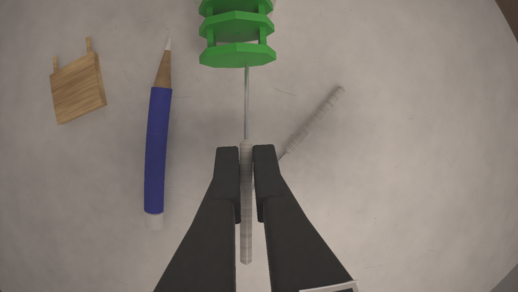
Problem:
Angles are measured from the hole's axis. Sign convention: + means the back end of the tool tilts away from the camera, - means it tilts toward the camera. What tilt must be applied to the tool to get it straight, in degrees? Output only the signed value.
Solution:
+8
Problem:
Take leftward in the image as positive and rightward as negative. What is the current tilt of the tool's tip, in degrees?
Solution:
-3°
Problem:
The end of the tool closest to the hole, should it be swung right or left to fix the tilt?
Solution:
It should be swung left.
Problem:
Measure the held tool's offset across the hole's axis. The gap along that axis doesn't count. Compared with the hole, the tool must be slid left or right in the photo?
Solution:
Left
